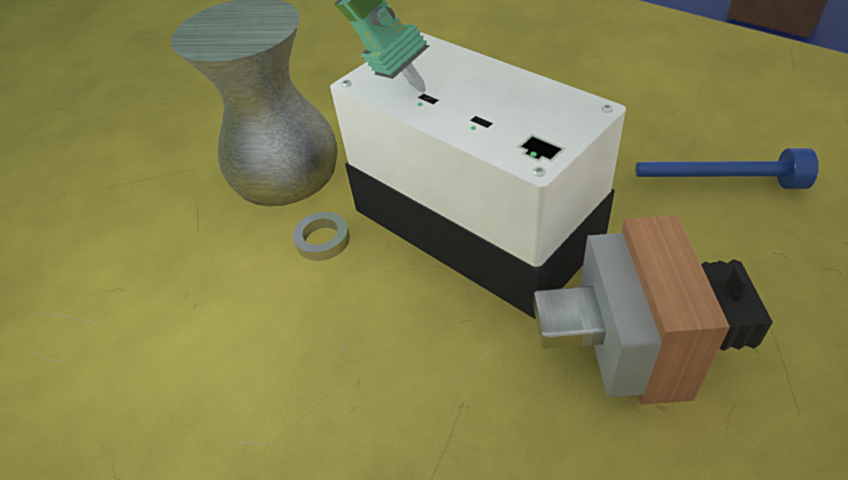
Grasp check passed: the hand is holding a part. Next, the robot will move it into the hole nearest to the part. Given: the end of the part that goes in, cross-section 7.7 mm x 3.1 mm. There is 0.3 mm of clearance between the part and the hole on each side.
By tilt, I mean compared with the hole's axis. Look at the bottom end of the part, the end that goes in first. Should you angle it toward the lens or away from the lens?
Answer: away
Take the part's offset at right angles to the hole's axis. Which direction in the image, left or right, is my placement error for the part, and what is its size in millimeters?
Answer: Left, 1.8 mm
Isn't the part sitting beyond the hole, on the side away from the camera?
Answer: Yes
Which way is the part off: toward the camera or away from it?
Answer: Away from the camera, 4.2 mm.
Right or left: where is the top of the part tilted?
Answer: left
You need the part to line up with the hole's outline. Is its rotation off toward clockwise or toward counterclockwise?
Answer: It's off toward clockwise.
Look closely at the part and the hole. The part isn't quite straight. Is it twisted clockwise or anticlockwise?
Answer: clockwise
